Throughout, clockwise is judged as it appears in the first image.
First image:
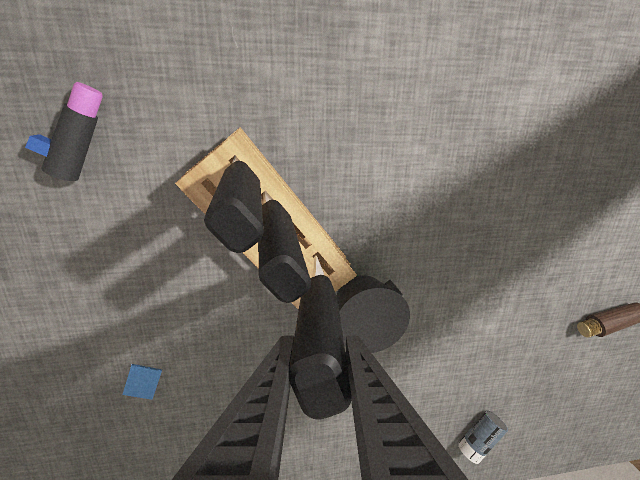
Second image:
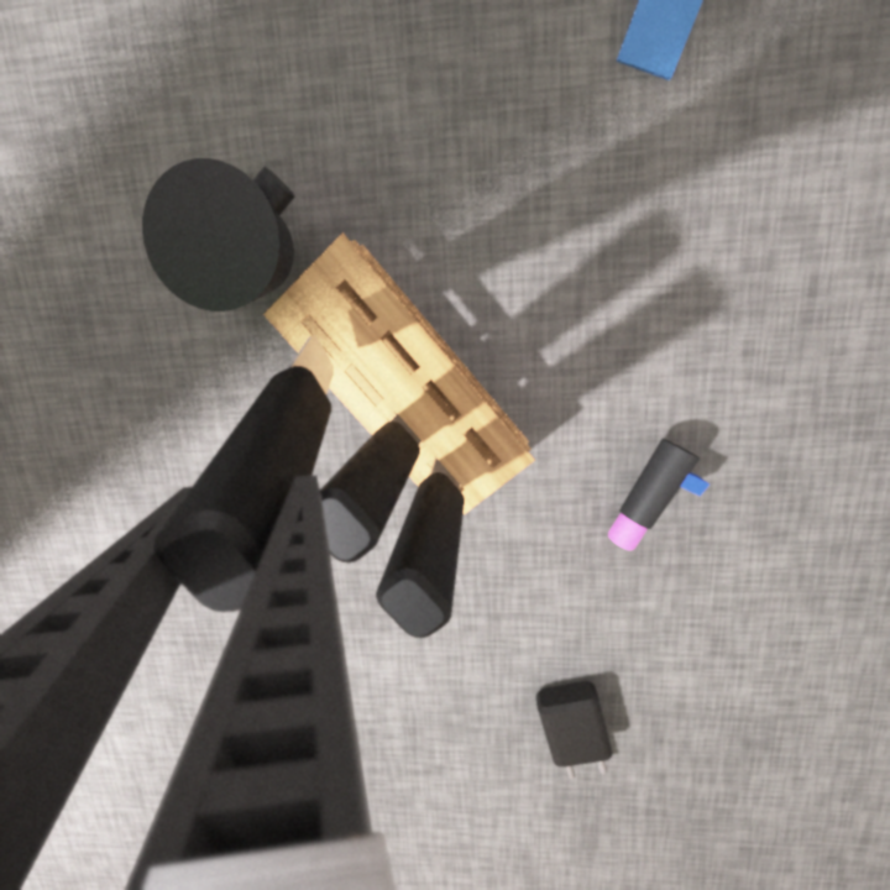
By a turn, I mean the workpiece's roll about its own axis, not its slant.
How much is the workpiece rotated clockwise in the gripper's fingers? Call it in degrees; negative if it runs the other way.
-21
